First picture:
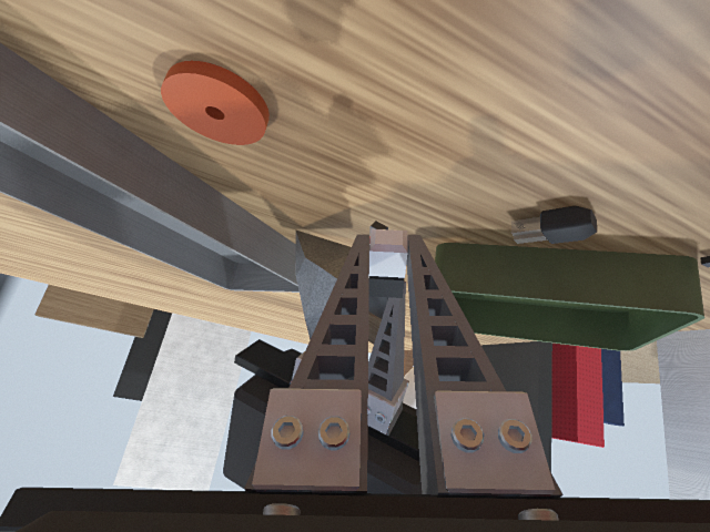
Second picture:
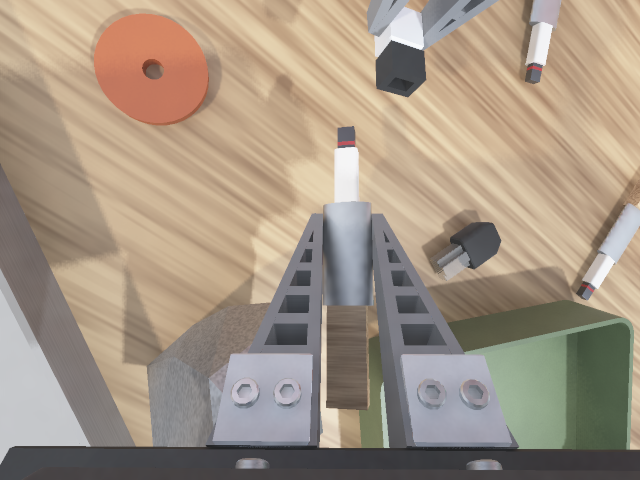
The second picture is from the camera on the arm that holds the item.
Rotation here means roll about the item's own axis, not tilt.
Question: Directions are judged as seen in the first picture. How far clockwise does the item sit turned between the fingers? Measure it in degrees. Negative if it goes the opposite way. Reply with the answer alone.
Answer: 11
